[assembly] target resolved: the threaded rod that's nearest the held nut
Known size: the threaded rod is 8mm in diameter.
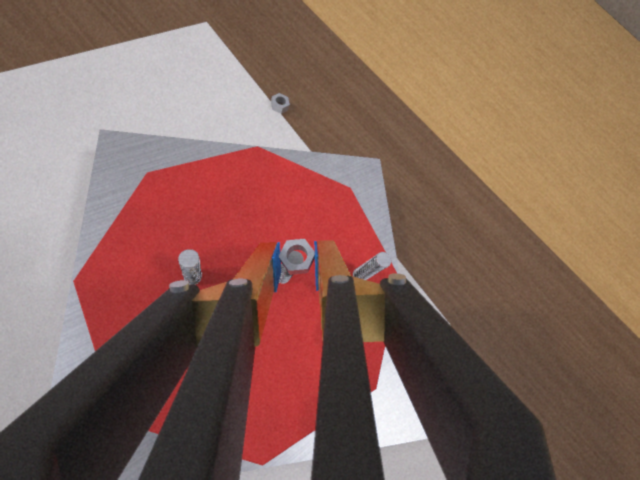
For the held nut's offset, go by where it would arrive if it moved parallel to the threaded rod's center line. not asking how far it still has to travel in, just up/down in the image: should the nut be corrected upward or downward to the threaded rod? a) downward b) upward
b

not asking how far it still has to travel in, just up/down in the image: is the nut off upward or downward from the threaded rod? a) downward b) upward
a

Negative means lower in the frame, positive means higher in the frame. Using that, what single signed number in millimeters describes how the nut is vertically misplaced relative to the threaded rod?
-1.8 mm

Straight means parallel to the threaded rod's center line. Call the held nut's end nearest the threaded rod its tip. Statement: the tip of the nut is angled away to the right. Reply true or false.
true
